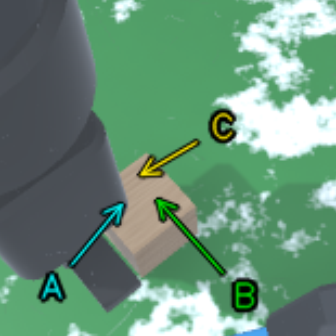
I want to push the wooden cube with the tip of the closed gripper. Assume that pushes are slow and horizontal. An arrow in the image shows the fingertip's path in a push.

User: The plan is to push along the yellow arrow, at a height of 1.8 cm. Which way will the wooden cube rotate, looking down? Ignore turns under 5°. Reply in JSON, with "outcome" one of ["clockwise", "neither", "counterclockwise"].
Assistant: {"outcome": "counterclockwise"}
